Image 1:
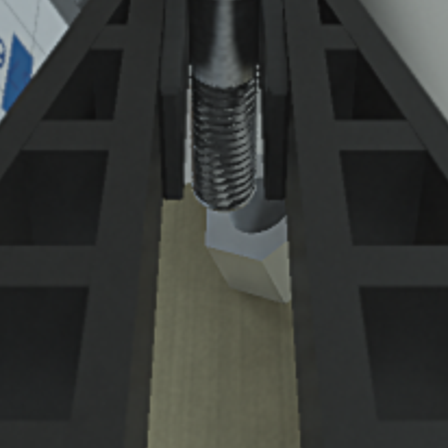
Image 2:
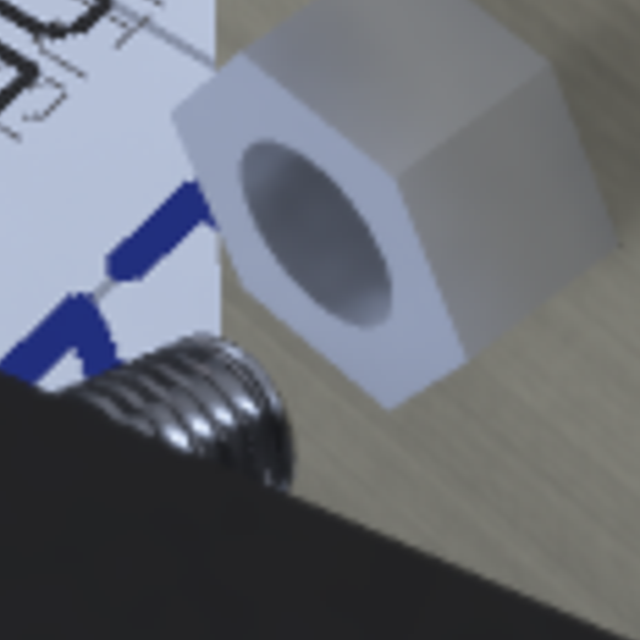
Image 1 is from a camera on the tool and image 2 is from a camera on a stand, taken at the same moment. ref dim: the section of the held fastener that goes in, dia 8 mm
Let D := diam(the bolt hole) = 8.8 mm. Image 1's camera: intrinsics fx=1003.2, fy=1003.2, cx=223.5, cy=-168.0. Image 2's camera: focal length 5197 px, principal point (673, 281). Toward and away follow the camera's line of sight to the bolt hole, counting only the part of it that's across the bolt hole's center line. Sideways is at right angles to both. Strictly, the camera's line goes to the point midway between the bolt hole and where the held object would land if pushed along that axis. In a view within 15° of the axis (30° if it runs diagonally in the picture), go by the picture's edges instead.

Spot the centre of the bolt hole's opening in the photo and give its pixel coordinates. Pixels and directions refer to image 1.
(260, 203)
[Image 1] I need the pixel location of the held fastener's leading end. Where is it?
(223, 188)
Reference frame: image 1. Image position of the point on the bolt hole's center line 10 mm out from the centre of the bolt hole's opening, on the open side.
(232, 151)
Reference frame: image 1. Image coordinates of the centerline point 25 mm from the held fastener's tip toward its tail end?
(223, 27)
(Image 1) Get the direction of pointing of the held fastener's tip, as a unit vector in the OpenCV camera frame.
[0.00, 0.88, 0.47]
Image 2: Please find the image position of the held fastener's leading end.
(227, 428)
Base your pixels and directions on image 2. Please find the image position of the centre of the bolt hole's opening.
(315, 234)
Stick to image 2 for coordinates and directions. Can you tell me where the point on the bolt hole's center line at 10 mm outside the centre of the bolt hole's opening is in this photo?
(127, 373)
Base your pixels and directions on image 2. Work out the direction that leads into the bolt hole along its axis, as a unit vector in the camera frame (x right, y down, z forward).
[0.70, -0.54, 0.47]
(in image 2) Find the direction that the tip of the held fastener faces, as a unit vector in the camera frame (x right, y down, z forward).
[0.63, -0.28, 0.73]
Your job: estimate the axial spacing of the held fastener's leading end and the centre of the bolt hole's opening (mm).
8.1 mm
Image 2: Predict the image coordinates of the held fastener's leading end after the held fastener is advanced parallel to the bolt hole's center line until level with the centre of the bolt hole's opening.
(378, 315)
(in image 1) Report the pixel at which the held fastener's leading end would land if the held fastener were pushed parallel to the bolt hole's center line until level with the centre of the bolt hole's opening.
(247, 230)
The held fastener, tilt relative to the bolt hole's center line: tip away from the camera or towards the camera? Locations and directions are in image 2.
Away
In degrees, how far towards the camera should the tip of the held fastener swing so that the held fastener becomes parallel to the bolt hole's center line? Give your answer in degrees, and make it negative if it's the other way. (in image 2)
19
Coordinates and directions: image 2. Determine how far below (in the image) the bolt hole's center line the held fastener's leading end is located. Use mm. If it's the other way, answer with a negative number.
4.0
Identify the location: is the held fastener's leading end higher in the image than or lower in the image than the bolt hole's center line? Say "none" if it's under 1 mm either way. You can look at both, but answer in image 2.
Lower
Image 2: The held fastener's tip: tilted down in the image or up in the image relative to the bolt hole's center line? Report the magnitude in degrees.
Down, 10°
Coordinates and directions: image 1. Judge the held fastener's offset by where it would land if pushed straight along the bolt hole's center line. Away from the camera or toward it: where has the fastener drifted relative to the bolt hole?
Toward it
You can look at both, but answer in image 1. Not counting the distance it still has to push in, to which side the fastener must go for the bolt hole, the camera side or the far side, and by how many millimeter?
To the far side, 2.7 mm.
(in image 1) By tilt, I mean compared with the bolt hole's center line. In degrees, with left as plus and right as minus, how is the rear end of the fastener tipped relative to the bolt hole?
-20°
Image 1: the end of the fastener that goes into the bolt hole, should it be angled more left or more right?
right
